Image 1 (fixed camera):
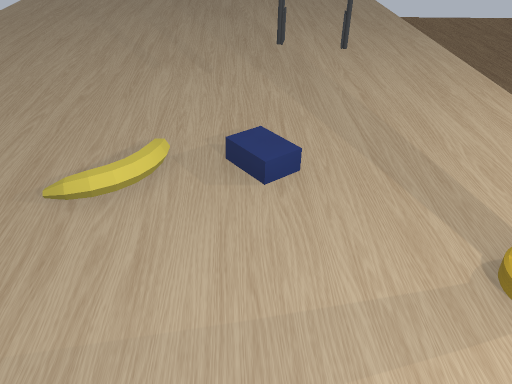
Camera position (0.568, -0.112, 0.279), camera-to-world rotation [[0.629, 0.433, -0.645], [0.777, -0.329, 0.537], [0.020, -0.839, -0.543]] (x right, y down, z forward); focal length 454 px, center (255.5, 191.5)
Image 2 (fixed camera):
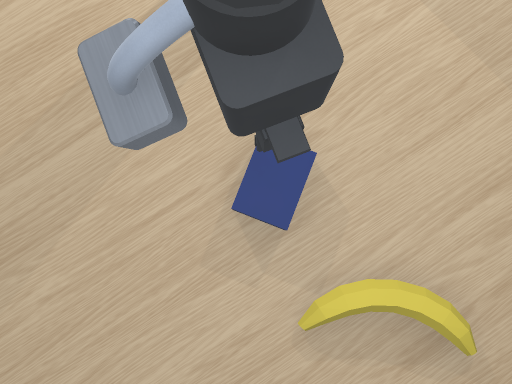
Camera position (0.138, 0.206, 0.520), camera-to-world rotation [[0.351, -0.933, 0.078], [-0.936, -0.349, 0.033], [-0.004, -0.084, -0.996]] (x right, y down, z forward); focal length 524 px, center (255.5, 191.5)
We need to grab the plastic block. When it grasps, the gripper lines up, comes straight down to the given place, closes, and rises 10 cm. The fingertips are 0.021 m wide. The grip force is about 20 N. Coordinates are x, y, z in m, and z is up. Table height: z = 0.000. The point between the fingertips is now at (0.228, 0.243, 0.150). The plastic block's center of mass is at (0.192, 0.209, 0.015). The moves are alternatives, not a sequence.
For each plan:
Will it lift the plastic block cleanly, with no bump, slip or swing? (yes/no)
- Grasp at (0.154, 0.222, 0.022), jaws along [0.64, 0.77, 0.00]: no
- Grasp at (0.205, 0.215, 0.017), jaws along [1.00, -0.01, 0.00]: no
